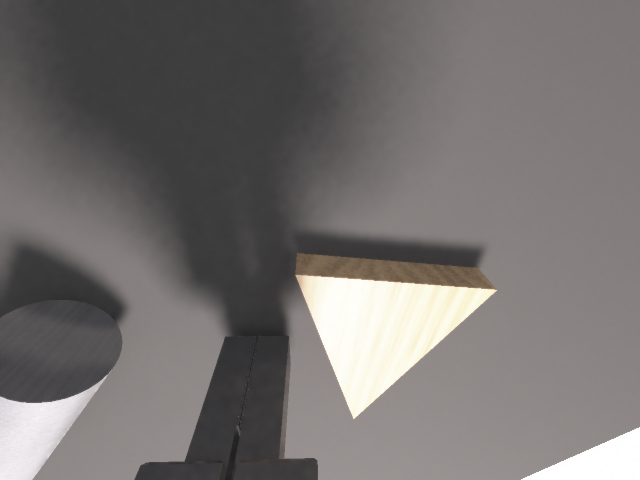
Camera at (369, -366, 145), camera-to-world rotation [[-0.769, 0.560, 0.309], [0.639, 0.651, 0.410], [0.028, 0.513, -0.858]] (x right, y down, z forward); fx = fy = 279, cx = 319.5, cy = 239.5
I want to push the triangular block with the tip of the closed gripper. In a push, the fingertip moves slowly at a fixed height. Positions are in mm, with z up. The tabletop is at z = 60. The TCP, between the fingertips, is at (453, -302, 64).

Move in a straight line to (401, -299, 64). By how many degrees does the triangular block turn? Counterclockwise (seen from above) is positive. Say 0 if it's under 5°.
-28

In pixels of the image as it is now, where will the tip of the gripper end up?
(360, 293)
